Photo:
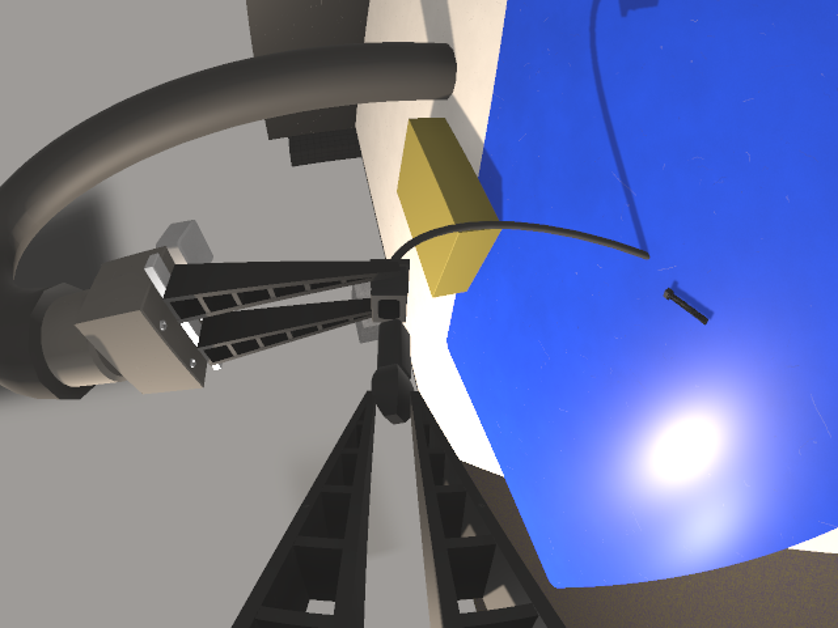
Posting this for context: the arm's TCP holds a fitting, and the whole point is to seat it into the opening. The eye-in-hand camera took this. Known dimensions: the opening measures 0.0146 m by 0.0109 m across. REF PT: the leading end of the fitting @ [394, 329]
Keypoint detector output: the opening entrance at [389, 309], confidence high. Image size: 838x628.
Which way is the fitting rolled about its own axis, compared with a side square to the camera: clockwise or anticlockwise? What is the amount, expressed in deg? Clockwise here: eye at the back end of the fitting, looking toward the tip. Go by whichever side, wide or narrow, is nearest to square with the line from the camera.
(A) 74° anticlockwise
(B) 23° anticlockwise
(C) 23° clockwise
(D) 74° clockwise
B
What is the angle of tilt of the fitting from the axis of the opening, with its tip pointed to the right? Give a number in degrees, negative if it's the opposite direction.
0
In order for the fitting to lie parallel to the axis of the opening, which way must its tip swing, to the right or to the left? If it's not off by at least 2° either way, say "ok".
ok
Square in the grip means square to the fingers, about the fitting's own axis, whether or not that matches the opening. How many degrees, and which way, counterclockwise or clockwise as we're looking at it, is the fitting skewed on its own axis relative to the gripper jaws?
23 degrees counterclockwise
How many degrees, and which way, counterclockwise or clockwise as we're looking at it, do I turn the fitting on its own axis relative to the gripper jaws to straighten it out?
23 degrees clockwise
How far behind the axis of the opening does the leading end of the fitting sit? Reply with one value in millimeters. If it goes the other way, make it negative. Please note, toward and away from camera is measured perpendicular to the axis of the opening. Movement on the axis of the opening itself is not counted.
-11
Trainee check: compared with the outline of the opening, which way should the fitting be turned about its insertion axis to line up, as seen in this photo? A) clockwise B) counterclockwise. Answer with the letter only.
A
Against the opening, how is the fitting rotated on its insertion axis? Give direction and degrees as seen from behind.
Anticlockwise 23°
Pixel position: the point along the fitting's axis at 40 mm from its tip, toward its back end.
[394, 415]
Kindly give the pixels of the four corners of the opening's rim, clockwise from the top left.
[377, 299], [400, 299], [399, 319], [378, 318]
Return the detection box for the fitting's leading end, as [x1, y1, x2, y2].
[377, 317, 410, 340]
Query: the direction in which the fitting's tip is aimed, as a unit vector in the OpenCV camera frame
[-0.04, -0.77, 0.64]
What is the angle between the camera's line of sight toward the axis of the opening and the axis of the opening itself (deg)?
49°
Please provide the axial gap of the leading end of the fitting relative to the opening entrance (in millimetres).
21 mm
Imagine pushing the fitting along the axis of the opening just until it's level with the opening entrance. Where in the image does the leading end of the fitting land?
[394, 294]
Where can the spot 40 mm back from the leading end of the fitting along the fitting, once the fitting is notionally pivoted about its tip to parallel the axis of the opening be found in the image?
[394, 415]
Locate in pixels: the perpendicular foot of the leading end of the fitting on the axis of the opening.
[388, 344]
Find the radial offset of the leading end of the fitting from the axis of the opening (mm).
11 mm
